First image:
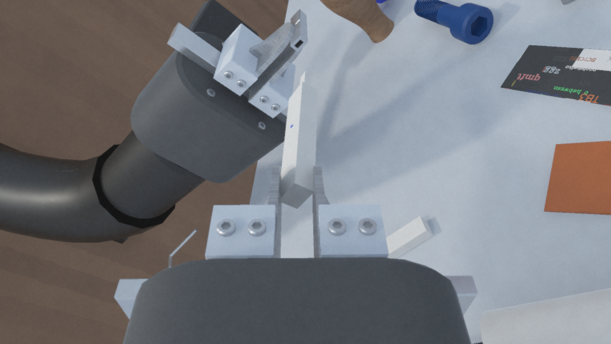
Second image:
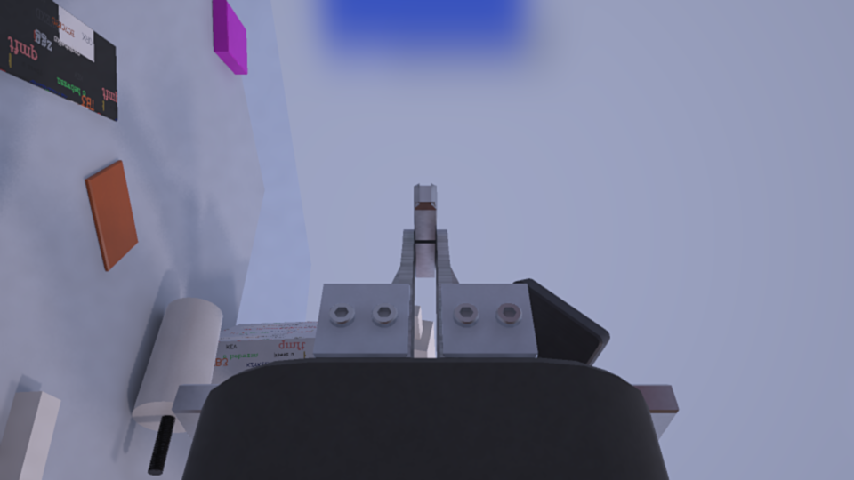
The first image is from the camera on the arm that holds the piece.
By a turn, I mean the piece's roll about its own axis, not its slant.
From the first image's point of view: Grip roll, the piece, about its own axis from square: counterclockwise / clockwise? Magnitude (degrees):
clockwise, 31.2 degrees
